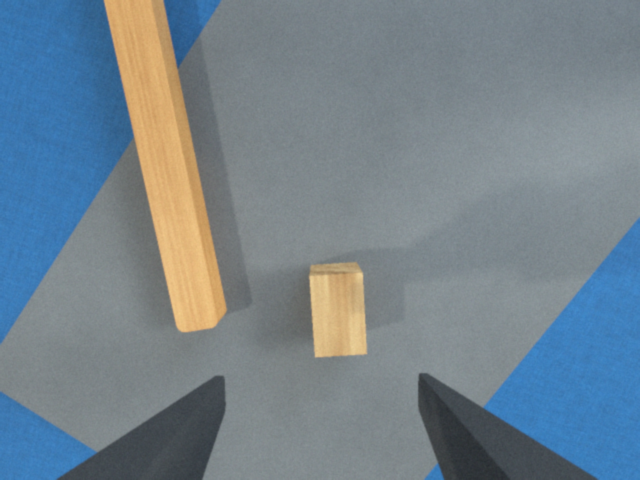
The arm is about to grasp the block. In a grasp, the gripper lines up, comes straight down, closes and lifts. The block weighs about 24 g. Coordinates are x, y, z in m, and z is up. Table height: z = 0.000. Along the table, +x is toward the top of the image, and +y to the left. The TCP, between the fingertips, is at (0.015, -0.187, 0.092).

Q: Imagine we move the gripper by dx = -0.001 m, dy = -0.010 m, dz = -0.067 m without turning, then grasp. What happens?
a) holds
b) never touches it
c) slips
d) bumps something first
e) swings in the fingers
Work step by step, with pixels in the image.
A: Open fingertips: (274, 329) and (403, 327)
Their height above the table: 0.025 m
Way in: clear.
The fingers overlap it by 0.006 m from their tips.
Width at the pads: 0.028 m
Once gripped, the pads press on it head-on.
Weight: about 24 g
Center of mass: (337, 306), 0.009 m horizontally from the middle of where it's gripped
The pads can hold that.
Answer: a
